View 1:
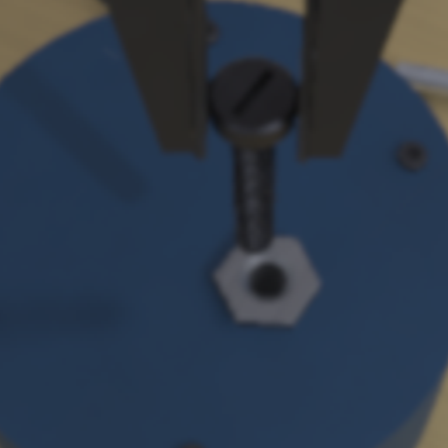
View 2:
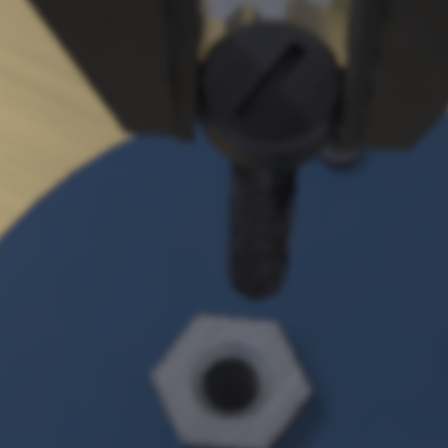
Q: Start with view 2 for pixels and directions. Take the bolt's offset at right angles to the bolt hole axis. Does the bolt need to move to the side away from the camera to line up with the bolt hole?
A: No
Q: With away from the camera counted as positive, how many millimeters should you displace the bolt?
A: -2.8 mm
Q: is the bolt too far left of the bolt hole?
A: no
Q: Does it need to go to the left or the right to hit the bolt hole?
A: left
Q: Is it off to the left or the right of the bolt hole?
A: right
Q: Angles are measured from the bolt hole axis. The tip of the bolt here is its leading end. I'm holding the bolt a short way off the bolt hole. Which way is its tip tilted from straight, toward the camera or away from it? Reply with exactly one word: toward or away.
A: away
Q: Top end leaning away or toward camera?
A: toward
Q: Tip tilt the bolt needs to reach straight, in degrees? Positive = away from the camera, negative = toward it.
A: -3°
